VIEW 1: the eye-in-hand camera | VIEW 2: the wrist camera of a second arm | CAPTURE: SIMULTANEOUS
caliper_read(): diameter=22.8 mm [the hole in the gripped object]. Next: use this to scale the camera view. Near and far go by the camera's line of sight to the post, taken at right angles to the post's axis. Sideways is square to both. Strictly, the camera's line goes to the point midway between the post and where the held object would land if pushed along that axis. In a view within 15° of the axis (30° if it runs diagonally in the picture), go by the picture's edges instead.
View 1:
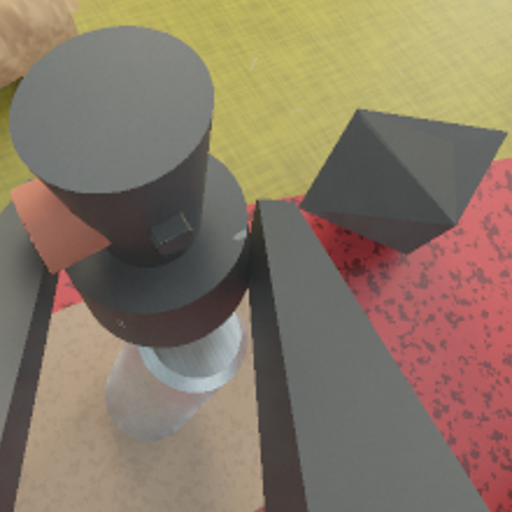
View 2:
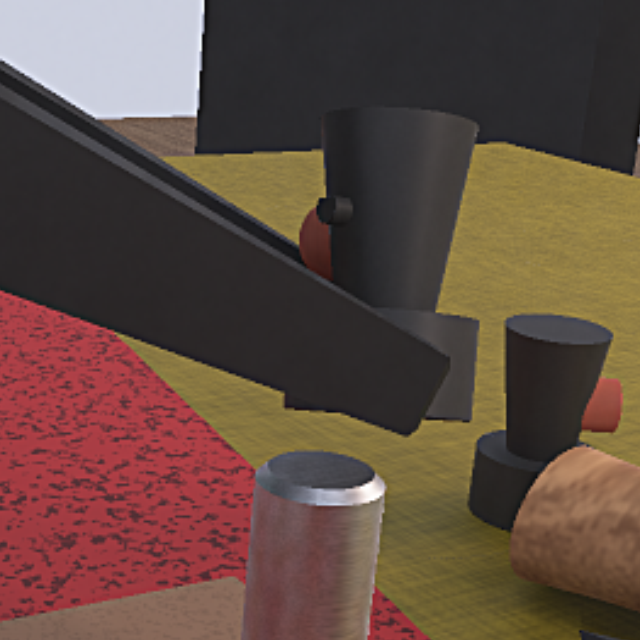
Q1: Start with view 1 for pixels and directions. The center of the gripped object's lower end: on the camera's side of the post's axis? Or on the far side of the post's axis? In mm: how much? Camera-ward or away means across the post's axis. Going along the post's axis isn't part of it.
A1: 5.1 mm to the far side
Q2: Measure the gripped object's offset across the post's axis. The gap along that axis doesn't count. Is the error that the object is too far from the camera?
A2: Yes
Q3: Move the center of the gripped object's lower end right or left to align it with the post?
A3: right
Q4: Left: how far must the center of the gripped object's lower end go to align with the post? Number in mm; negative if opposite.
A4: -10.9
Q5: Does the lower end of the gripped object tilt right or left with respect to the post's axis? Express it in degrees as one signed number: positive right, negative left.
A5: 17
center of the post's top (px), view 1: (194, 330)
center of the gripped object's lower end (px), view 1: (165, 263)
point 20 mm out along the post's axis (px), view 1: (221, 292)
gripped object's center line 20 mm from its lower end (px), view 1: (147, 211)
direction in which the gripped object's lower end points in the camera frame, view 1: [0.12, 0.54, 0.84]
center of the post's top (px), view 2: (321, 469)
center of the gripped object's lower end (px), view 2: (376, 415)
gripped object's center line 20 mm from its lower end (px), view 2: (385, 295)
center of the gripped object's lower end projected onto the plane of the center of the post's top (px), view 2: (371, 456)
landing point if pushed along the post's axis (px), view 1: (157, 278)
